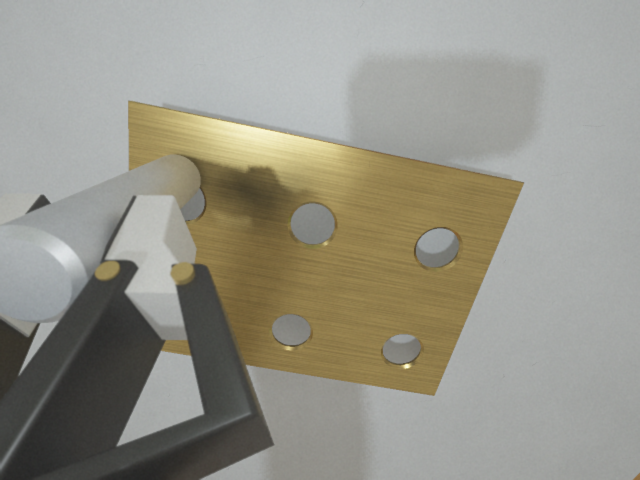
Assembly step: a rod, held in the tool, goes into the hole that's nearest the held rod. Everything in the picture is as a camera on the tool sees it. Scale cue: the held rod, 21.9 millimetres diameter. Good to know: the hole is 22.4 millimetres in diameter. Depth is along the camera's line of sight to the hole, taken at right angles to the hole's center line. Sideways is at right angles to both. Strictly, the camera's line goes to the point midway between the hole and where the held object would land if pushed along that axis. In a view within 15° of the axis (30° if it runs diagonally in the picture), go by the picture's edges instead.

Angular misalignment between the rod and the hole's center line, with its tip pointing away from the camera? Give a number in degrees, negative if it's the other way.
5
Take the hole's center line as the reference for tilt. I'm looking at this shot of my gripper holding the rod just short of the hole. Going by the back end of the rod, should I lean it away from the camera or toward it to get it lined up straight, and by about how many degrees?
Away from the camera, 5°
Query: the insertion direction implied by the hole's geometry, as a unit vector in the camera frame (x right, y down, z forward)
[0.01, -0.37, 0.93]
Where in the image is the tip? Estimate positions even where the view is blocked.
[177, 177]
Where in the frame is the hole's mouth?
[180, 200]
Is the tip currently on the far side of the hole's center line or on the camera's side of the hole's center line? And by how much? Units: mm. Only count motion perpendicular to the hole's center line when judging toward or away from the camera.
camera's side, 6.2 mm
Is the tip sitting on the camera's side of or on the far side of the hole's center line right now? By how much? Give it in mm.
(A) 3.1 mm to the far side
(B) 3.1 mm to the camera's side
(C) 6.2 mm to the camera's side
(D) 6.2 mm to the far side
C
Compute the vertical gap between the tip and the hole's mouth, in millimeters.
1.1 mm
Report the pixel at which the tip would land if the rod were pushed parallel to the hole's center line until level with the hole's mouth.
[178, 177]
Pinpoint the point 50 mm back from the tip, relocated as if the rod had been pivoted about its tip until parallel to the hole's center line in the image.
[119, 206]
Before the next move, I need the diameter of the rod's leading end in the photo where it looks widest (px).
41 px
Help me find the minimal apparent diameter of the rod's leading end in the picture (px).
36 px
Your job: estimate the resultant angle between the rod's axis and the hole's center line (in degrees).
6°
